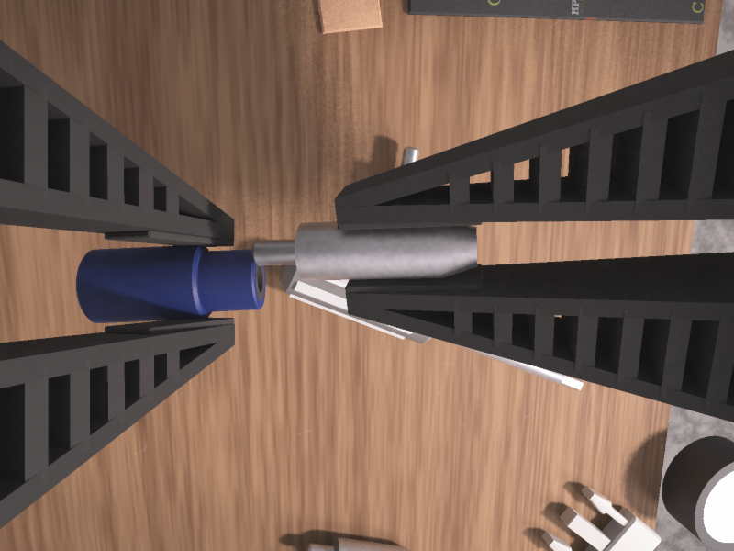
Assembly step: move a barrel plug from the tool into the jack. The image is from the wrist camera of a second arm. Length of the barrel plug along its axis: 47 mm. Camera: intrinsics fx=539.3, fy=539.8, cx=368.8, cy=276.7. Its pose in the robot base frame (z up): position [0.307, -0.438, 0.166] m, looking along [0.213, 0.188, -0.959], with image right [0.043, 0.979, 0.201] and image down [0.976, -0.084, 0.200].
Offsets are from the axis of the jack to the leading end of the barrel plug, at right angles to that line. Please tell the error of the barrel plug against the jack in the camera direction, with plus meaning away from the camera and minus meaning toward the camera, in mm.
-6 mm
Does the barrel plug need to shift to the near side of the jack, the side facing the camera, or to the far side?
far
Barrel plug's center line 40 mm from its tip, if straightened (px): (440, 244)
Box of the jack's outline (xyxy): [257, 265, 262, 292]
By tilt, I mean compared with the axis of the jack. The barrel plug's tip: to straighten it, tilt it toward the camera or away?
Toward, by 11°.
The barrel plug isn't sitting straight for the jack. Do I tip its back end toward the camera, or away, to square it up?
Away
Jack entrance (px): (259, 279)
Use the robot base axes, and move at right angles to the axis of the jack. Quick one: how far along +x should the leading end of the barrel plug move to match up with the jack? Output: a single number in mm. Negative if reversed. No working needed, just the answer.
7
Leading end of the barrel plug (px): (255, 253)
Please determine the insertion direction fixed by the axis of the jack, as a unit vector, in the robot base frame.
[0.00, -0.98, -0.19]
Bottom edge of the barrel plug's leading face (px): (255, 261)
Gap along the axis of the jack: 1 mm
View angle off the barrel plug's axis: 67°
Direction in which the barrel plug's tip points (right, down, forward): [-0.98, 0.02, 0.19]
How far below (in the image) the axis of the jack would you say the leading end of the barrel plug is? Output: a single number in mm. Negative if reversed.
-6
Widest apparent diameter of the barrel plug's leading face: 18 px
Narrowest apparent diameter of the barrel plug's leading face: 7 px
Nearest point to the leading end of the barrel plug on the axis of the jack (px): (262, 279)
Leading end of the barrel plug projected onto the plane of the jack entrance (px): (252, 253)
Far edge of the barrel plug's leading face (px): (258, 253)
